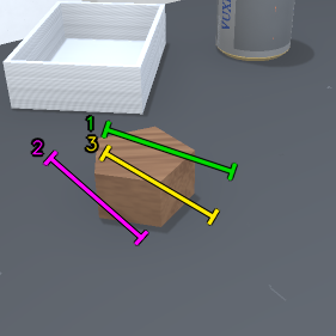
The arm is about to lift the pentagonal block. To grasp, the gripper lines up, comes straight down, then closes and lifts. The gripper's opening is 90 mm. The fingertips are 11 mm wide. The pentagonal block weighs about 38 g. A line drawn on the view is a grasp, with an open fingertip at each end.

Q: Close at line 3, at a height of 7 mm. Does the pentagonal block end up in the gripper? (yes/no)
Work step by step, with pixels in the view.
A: Open fingertips: (105, 153) and (213, 216)
Way in: clear.
The fingers overlap it by 23 mm from their tips.
Width at the pads: 48 mm
Once gripped, the pads press on it about 20° from head-on.
Weight: about 38 g
Center of mass: (141, 175), 8 mm horizontally from the middle of where it's gripped
The pads can hold that.
Answer: yes
